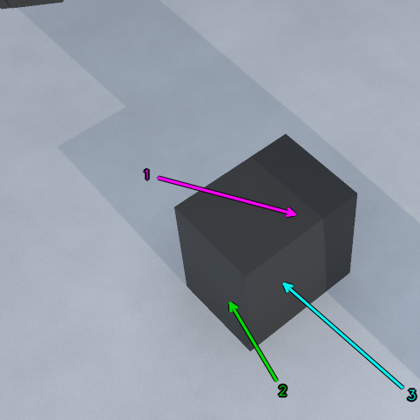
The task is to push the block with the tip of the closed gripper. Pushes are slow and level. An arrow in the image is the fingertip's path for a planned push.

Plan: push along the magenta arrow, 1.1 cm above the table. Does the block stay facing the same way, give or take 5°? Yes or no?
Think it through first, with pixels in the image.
The push goes from (158, 177) to (294, 214).
In the image, it goes mostly right.
The center of mass is at (268, 242). Projected to the push's height, it's at (268, 263).
The push's line passes above the center of mass.
Pushing right, above the center of mass, turns it clockwise.
Answer: No
